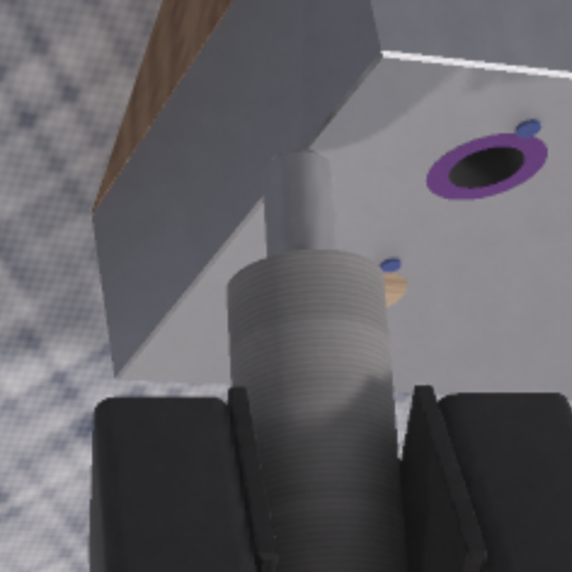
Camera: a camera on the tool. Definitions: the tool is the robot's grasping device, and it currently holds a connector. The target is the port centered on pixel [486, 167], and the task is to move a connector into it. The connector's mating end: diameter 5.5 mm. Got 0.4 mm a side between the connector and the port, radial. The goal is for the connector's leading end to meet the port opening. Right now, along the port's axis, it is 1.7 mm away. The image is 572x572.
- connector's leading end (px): (295, 160)
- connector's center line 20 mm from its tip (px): (311, 392)
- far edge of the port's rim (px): (488, 185)
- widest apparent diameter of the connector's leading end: 49 px
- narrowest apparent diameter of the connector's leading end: 24 px
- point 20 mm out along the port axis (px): (537, 381)
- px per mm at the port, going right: 12.6
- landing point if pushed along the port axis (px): (292, 142)
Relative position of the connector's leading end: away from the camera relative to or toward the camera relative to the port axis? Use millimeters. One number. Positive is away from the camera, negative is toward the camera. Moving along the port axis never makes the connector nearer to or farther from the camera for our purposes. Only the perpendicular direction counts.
-11.7
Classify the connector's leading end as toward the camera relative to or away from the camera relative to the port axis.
toward
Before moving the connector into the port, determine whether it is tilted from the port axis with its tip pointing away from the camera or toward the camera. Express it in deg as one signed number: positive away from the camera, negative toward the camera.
-1
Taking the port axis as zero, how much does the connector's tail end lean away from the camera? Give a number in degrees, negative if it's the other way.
1
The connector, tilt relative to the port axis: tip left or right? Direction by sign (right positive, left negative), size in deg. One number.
6
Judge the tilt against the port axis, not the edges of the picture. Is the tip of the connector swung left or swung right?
It's swung right.
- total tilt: 6°
